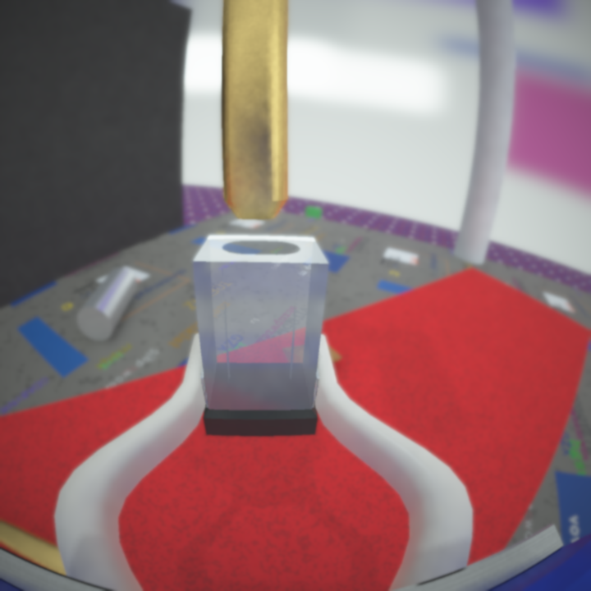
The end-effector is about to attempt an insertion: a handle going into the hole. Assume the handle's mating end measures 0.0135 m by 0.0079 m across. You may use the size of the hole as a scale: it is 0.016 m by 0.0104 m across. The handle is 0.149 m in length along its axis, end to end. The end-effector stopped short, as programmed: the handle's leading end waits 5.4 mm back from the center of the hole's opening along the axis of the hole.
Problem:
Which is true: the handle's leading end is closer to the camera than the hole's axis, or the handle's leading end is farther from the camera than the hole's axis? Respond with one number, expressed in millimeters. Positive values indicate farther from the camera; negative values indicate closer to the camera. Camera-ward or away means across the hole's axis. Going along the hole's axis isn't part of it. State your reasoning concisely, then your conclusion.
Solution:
Leading end at [256, 217], hole at [261, 247]
Gap along the axis ≈ 5.4 mm
Pushed straight in, it lands at [255, 242]
Its miss has a component of 4.6 px farther from the camera
Scale that way ≈ 1.29 px/mm
Offset = 4.6 / 1.29 = 3.6 mm
Answer: 3.6
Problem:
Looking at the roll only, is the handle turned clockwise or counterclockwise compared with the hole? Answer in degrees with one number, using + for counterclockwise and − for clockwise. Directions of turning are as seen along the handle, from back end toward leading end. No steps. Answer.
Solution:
-11
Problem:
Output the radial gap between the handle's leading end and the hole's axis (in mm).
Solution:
3.7 mm
